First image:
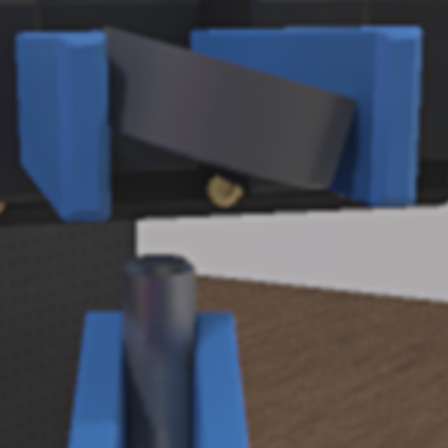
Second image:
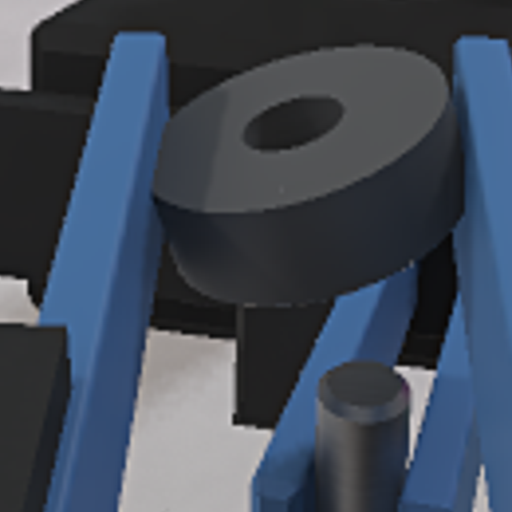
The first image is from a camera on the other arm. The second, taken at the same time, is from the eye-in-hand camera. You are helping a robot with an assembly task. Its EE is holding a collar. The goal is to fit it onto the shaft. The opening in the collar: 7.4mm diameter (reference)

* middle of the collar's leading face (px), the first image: (205, 151)
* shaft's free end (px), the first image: (158, 259)
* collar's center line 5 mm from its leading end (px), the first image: (221, 94)
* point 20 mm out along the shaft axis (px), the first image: (156, 37)
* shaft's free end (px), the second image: (364, 382)
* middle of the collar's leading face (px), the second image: (322, 214)
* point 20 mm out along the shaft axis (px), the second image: (371, 137)
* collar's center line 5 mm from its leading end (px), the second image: (303, 155)
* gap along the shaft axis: 10.6 mm
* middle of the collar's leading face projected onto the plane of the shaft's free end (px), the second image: (321, 335)
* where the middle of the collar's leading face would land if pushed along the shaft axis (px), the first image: (204, 271)

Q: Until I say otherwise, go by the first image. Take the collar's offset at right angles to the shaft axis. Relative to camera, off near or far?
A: Near

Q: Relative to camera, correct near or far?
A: Far

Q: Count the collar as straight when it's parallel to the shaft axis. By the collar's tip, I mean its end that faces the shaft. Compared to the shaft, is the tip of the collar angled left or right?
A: Left.

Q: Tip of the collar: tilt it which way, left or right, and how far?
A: 16.3° to the right

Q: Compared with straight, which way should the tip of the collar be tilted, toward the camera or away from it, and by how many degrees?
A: Away from the camera, 2.6°

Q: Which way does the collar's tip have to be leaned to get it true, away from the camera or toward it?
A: Away

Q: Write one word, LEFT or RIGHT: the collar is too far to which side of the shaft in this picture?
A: RIGHT

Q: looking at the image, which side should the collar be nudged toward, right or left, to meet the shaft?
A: left

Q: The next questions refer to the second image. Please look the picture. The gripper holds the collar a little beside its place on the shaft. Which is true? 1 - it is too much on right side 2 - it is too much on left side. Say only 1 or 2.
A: 2

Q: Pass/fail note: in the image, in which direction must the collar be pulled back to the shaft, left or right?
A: Right

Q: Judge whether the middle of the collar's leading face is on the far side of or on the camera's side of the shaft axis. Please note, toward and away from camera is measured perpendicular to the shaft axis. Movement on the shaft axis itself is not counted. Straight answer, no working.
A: far side

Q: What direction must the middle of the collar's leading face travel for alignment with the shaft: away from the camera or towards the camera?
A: towards
